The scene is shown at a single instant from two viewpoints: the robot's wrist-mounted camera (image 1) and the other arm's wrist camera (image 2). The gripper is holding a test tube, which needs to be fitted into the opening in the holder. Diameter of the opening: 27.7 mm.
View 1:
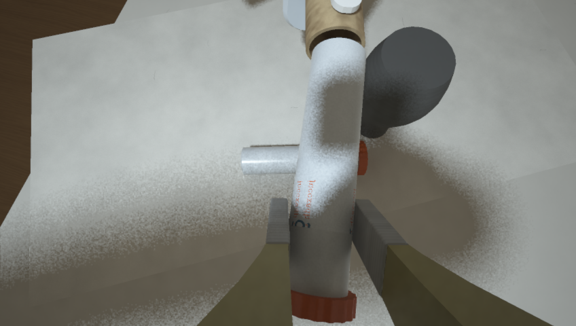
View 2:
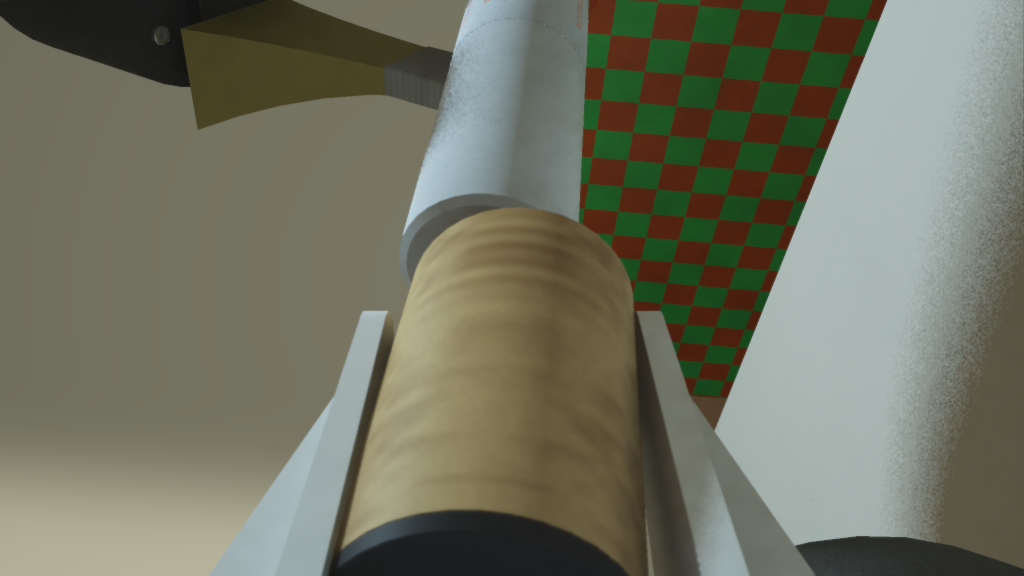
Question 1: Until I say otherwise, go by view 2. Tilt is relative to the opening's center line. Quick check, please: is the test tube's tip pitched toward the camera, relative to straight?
No
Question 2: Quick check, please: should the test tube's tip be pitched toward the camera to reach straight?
Yes
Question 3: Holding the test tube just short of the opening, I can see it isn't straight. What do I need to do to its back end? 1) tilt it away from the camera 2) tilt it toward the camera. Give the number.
1
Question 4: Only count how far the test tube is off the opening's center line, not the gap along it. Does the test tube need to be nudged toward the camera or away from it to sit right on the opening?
Toward it
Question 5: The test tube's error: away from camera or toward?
Away from the camera.
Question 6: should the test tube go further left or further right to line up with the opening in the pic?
further right
